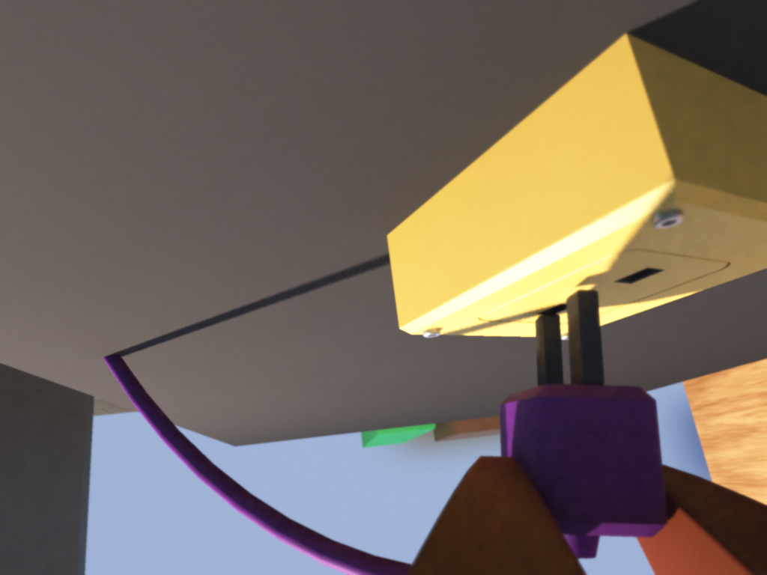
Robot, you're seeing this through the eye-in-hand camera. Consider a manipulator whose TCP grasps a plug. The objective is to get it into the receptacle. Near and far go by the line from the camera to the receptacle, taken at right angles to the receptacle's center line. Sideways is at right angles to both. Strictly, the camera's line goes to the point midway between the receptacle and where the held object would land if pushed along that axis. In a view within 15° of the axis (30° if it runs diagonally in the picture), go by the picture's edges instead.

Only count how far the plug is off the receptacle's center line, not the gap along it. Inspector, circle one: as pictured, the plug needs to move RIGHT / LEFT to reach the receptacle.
Right
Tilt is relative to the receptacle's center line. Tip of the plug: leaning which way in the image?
Right
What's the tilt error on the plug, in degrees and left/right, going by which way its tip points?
9° right
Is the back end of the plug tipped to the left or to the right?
left
